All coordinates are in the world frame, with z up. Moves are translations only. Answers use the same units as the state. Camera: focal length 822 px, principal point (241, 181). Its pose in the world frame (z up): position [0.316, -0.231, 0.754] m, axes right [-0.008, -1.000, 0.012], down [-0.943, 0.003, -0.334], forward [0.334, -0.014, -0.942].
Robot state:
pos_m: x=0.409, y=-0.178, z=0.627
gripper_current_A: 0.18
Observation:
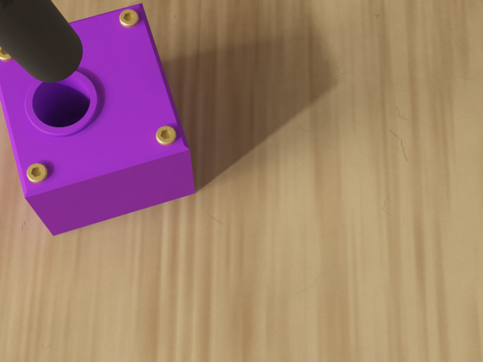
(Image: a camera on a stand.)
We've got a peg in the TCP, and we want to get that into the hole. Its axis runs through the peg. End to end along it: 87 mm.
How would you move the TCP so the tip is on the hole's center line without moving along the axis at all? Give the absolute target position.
x=0.407, y=-0.175, z=0.627
